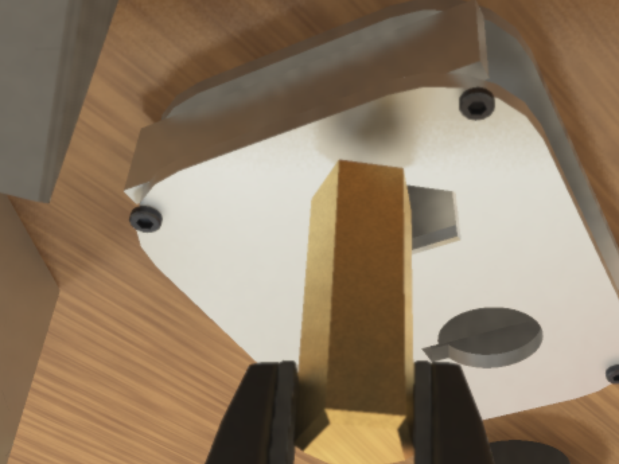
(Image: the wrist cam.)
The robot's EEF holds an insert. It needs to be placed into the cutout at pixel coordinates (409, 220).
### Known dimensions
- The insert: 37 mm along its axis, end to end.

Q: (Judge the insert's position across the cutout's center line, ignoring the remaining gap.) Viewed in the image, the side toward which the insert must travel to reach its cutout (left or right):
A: Right
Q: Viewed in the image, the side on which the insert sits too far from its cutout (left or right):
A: Left
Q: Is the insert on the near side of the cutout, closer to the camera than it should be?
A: Yes
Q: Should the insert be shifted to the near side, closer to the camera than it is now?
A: No
